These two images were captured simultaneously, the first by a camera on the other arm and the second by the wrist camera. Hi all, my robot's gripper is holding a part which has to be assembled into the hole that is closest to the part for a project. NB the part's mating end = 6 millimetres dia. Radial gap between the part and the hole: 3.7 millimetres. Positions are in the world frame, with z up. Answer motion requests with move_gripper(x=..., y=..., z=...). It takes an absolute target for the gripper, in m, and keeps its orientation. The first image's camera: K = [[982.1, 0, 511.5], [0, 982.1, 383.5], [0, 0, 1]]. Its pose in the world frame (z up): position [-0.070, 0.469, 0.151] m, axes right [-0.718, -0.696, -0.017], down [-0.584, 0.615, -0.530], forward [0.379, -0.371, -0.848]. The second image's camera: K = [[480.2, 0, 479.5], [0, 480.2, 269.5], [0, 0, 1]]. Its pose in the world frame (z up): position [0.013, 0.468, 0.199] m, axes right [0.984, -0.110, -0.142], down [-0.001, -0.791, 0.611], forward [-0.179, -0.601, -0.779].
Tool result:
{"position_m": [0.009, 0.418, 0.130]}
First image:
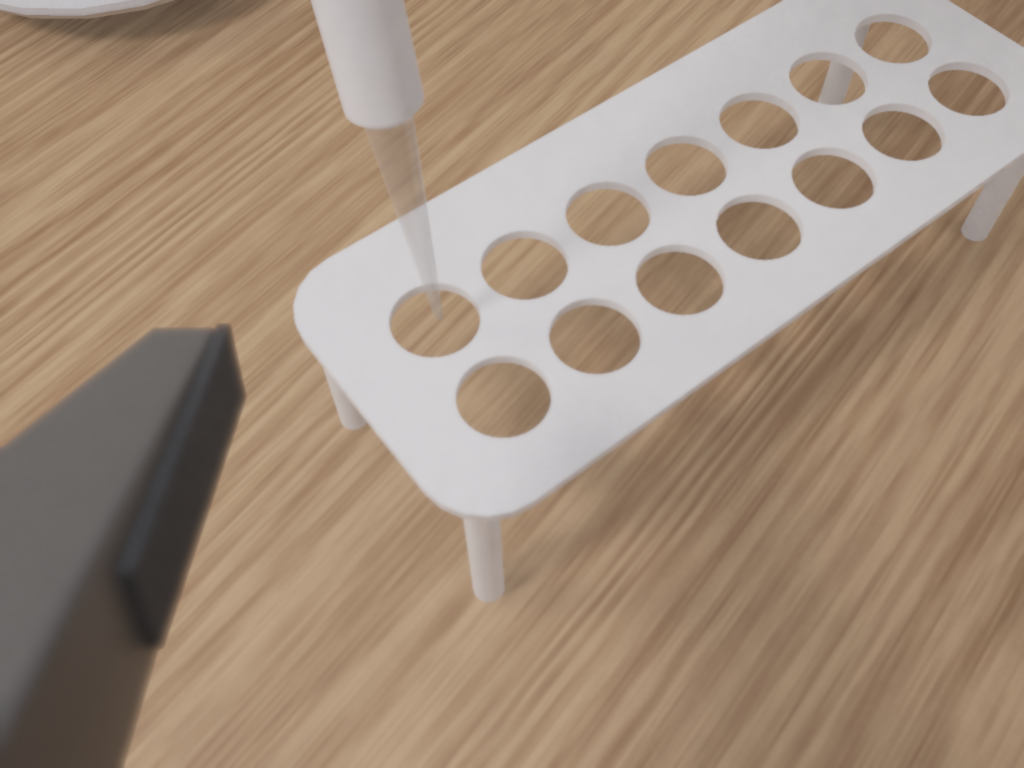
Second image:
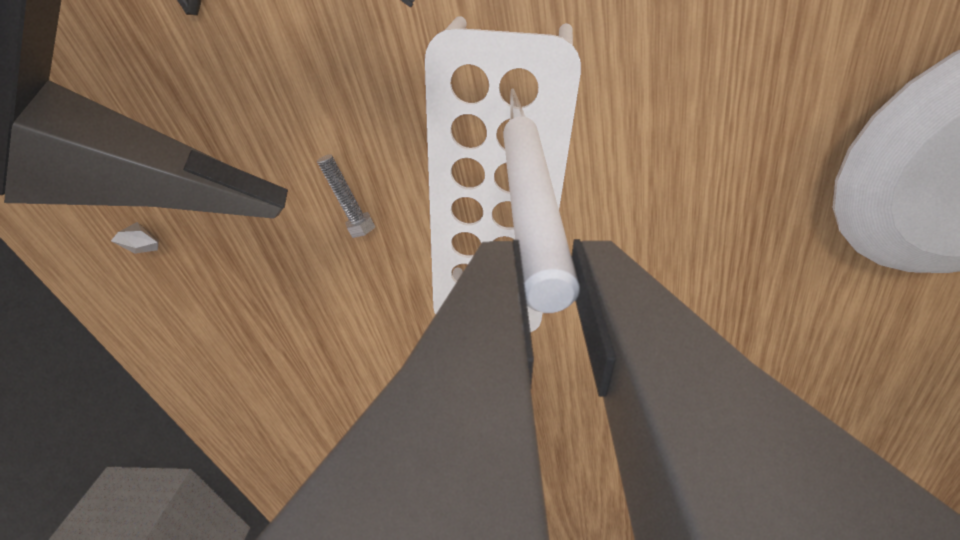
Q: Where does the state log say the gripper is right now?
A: [0.009, 0.418, 0.130]

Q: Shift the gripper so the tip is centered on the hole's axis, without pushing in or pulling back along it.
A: move_gripper(x=0.011, y=0.417, z=0.130)

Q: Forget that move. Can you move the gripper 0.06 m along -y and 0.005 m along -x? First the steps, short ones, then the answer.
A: Now at [0.009, 0.418, 0.130]
Move by [-0.005, -0.060, 0.000]
x: 0.009 - 0.005 = 0.004
y: 0.418 - 0.060 = 0.358
z: 0.130 + 0.000 = 0.130
Final answer: move_gripper(x=0.004, y=0.358, z=0.130)
